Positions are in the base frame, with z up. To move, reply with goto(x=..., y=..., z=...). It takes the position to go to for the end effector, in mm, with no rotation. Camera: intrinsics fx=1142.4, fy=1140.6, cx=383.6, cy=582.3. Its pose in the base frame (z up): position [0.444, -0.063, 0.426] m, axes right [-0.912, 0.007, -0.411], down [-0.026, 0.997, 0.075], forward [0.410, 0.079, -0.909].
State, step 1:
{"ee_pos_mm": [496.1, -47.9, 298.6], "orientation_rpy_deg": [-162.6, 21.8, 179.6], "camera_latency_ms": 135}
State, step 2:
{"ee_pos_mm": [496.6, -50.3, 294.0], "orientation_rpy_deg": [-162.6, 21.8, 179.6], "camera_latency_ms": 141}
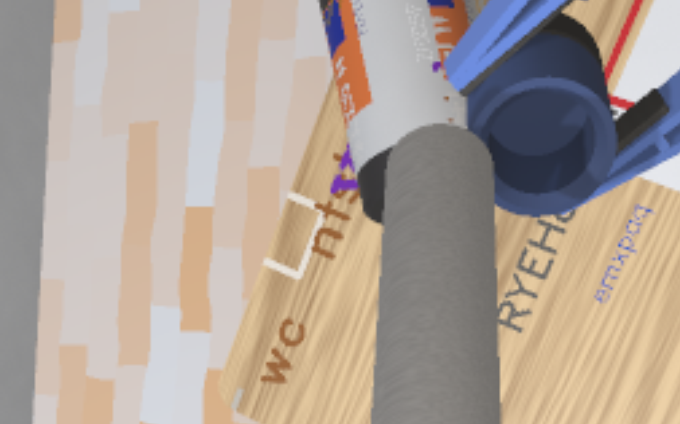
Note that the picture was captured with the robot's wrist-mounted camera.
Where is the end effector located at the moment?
[496.6, -50.3, 294.0]

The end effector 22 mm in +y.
goto(x=496.6, y=-28.3, z=294.0)

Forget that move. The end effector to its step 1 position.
goto(x=496.1, y=-47.9, z=298.6)
